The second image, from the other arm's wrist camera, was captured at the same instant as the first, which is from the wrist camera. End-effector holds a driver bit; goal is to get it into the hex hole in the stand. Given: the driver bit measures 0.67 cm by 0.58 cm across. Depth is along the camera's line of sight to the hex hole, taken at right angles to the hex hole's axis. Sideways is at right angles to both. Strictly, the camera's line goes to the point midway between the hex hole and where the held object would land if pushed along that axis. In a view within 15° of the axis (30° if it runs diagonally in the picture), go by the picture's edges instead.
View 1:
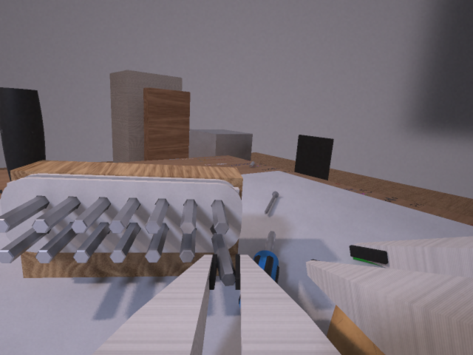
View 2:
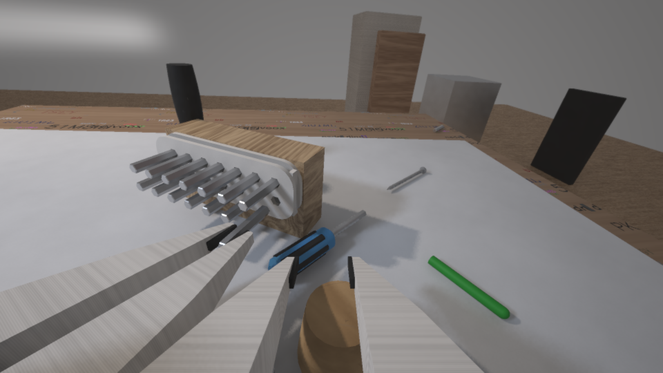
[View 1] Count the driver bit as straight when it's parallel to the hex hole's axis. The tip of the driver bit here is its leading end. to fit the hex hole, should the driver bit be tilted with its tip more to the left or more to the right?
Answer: right
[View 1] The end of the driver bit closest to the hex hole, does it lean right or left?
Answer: It leans left.
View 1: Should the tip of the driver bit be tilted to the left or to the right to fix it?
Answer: The tip should be tilted to the right.
